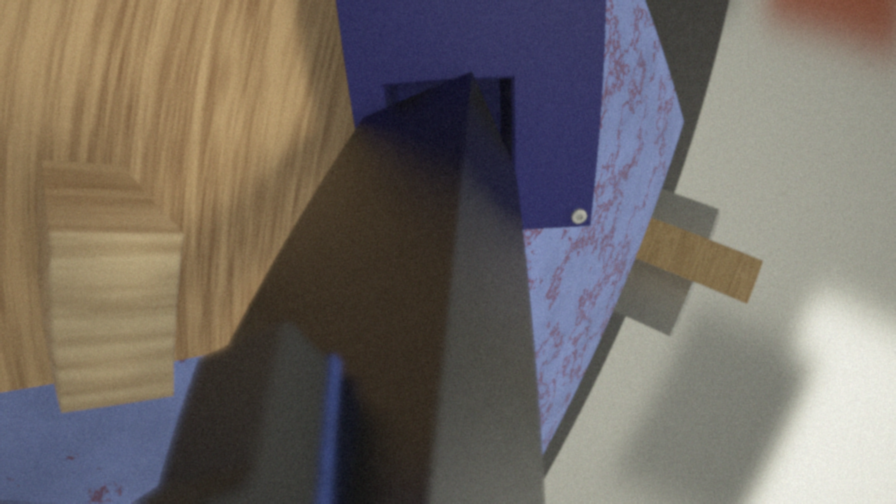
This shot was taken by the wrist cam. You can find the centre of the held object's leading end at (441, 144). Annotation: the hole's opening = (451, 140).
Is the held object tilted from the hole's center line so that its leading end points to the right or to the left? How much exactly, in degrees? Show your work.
Leading end at (441, 144)
50 mm back along its center line: (424, 226)
If it were straight, that would be at (440, 224)
The difference has a component of 16.7 px to the left
At about 4.19 px/mm, that's 16.7 / 4.19 = 4.0 mm
Its tail end leans asin(4.0 / 50) = 5° that way, so its leading end points to the right
Final answer: Right, 5°
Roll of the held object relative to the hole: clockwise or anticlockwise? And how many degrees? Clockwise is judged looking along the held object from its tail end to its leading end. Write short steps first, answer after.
Across its leading end, its midline runs from (393, 163) to (492, 124)
Matched to the hole, that would run from (387, 146) to (496, 142)
So it's rolled about 20° anticlockwise
Final answer: Anticlockwise, 20°
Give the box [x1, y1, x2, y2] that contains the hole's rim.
[383, 78, 512, 197]
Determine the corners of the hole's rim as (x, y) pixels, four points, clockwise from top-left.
(383, 87), (511, 78), (512, 190), (397, 197)
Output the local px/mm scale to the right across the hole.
3.0
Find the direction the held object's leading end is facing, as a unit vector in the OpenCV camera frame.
[0.07, -0.59, 0.80]
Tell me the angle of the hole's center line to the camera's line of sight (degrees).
22°
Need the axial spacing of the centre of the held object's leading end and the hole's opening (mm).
2.0 mm
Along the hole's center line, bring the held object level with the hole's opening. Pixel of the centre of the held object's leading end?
(441, 141)
